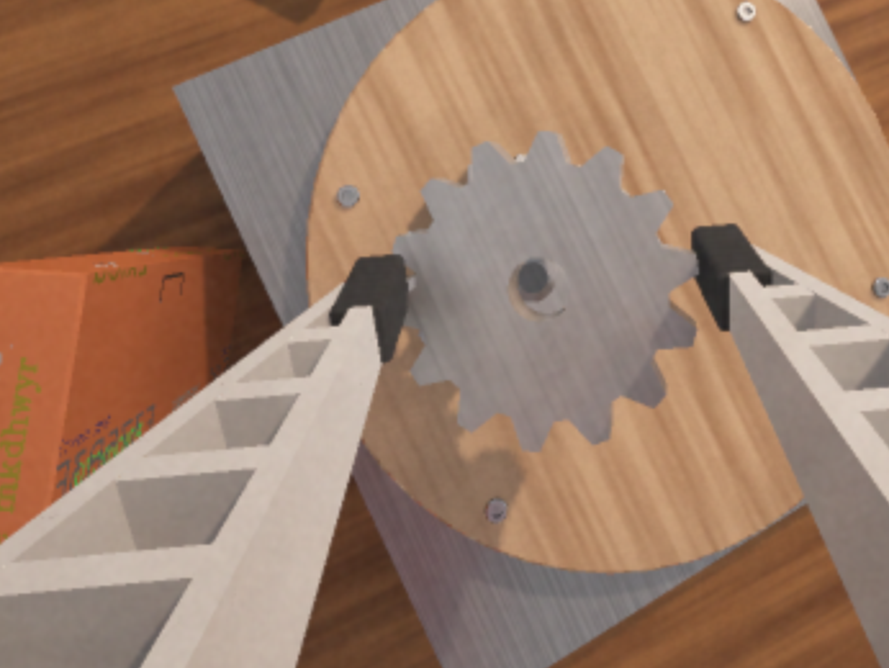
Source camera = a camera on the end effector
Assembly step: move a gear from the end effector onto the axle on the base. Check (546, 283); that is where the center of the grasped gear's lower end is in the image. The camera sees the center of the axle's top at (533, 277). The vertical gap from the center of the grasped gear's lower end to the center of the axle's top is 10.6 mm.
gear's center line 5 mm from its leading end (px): (541, 287)
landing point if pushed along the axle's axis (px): (537, 277)
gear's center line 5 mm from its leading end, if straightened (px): (551, 285)
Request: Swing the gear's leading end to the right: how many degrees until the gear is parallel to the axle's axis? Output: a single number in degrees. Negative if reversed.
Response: -18
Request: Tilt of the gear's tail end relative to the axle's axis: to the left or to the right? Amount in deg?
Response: 18° left
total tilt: 18°
